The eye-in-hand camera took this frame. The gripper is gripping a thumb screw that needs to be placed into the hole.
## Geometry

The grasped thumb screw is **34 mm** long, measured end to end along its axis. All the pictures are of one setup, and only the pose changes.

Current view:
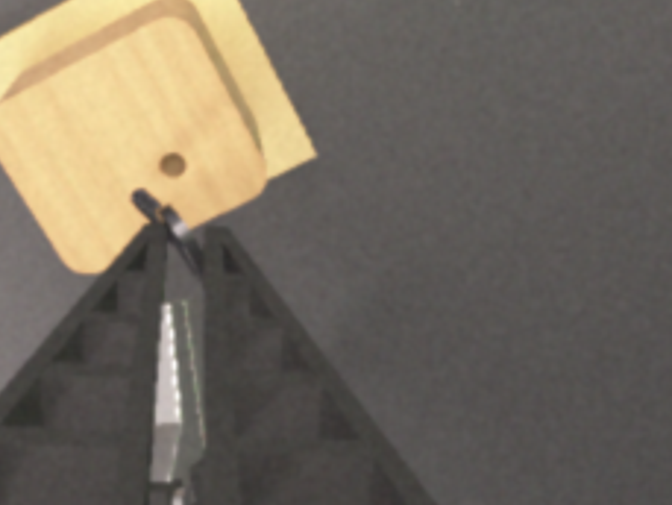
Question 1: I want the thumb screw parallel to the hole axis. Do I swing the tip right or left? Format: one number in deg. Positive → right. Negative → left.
+18.3
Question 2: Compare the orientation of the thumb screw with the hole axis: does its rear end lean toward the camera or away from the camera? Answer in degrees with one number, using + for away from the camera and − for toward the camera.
-7.4
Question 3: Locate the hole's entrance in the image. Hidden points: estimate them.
(173, 166)

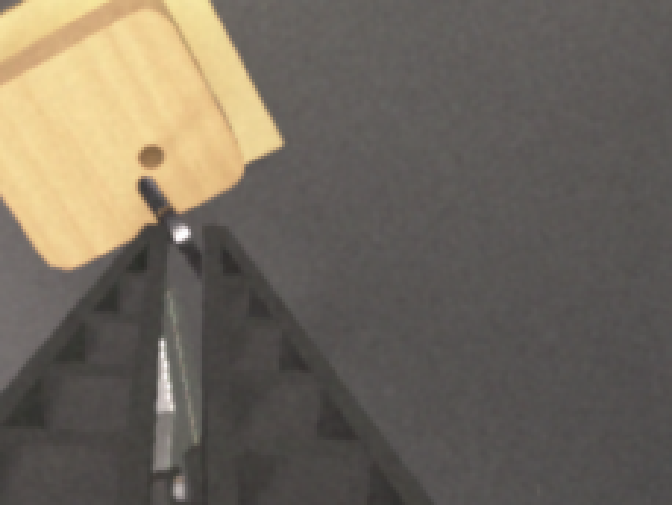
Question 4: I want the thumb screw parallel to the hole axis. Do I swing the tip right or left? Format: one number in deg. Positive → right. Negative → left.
+11.6
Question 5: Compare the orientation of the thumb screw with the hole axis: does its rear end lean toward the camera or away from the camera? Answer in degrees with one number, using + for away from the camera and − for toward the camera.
+1.6
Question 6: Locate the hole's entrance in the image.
(151, 157)

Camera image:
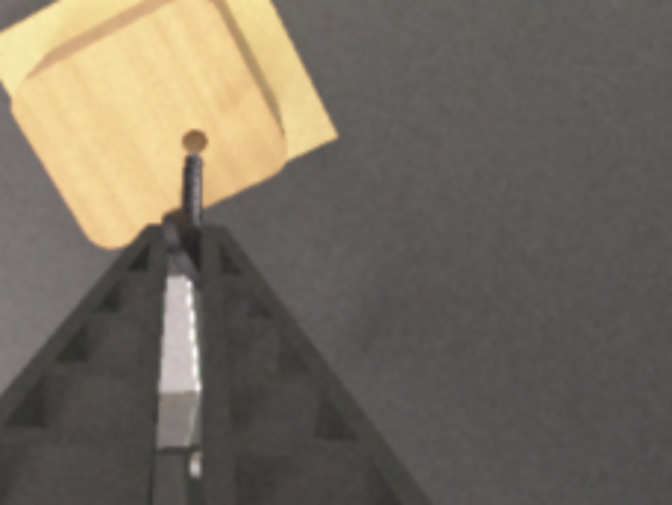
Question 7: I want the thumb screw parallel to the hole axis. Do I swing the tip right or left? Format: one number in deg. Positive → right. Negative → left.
+1.8
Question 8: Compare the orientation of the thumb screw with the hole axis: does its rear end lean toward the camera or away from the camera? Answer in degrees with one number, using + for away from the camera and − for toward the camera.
+11.3
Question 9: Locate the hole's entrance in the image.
(194, 142)

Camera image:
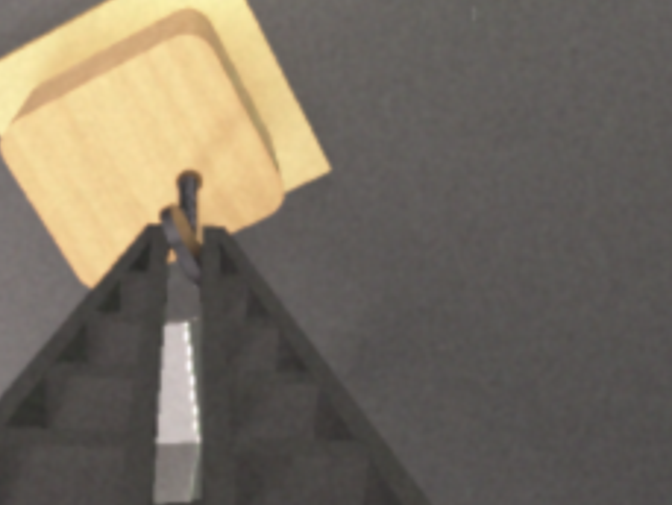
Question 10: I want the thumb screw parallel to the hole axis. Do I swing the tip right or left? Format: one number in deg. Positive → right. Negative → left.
0.0
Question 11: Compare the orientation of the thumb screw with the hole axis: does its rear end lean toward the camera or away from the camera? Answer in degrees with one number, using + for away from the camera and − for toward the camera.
-0.1
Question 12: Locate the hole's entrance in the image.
(189, 182)

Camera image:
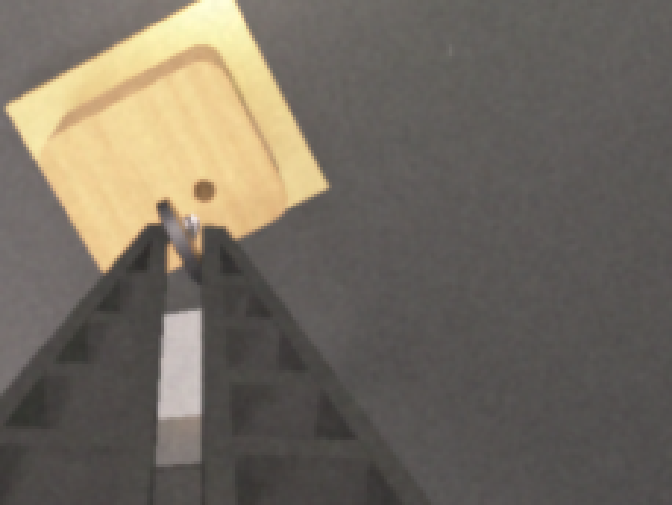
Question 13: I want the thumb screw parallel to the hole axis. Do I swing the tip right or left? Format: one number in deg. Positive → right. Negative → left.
-2.0
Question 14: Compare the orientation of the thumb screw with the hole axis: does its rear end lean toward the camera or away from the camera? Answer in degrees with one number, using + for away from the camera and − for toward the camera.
-13.9
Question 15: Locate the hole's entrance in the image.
(204, 191)

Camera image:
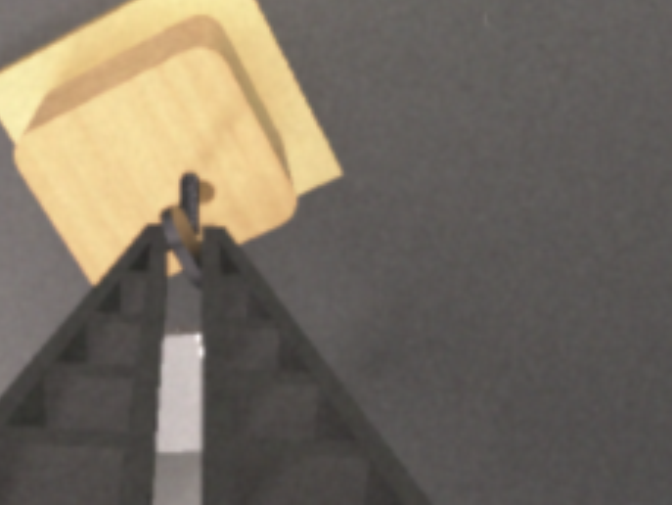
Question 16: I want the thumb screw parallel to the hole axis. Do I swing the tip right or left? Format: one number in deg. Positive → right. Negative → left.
0.0
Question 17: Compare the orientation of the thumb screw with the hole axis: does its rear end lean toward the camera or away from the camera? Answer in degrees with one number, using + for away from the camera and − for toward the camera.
0.0
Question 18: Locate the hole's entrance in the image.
(202, 192)

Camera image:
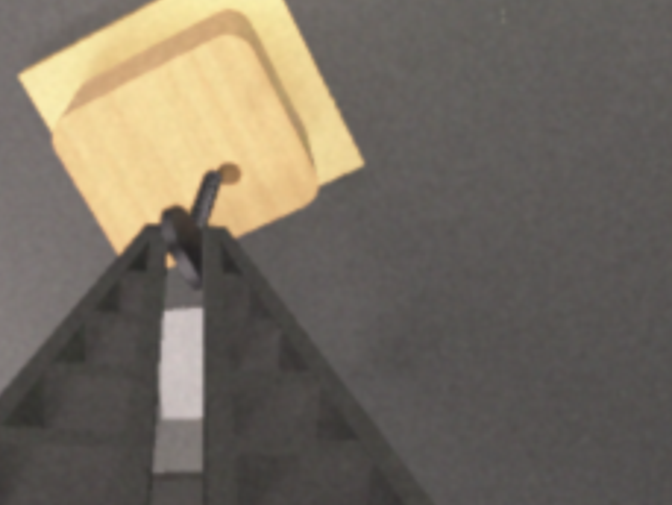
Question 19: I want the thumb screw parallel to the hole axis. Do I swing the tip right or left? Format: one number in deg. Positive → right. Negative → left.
-6.6
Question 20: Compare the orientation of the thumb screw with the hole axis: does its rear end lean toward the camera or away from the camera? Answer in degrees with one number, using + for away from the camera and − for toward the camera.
+3.3
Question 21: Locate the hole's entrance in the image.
(228, 174)

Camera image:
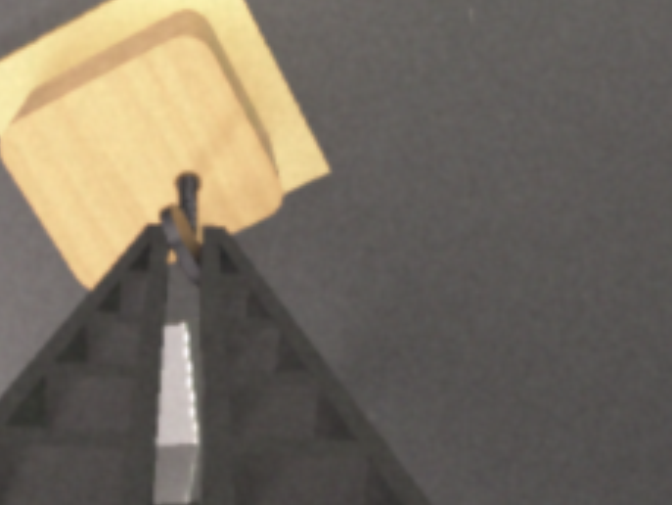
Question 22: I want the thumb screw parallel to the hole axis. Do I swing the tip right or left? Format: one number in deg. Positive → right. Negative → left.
0.0
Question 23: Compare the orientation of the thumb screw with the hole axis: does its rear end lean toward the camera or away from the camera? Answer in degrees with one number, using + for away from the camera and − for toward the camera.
0.0
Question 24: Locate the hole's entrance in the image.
(188, 184)
